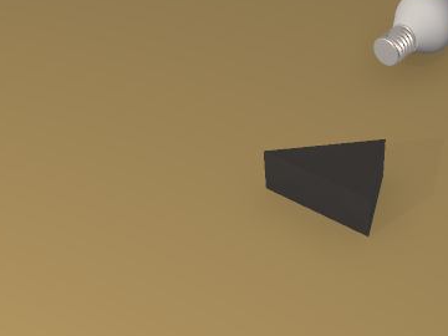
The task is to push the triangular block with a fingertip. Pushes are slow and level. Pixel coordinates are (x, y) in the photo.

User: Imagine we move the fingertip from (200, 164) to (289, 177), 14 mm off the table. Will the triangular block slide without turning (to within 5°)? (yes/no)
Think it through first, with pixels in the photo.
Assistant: In the photo, it goes mostly right.
The center of mass is at (339, 181). Projected to the push's height, it's at (339, 186).
The push's line passes through the center of mass.
Pushing right, through the center of mass, slides it with almost no turn.
Answer: yes
